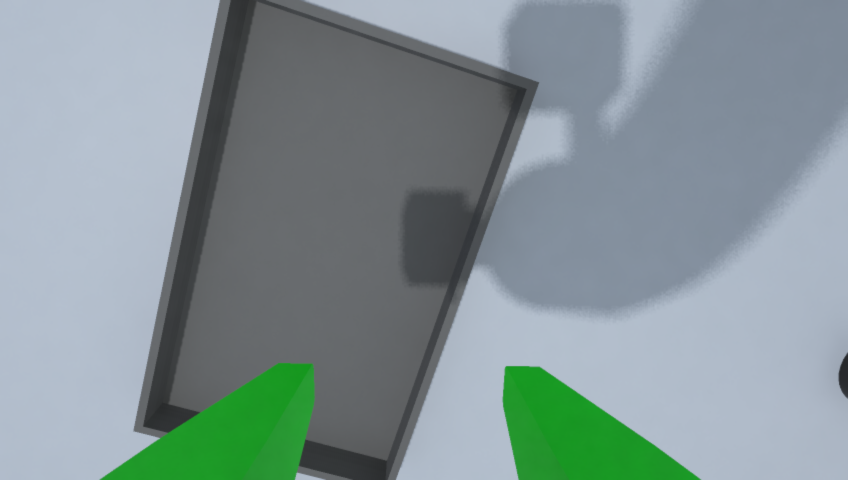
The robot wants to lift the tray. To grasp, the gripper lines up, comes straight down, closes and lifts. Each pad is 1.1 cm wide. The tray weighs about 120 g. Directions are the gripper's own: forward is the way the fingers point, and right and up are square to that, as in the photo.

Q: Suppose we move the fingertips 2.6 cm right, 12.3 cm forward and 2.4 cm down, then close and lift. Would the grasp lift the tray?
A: Yes
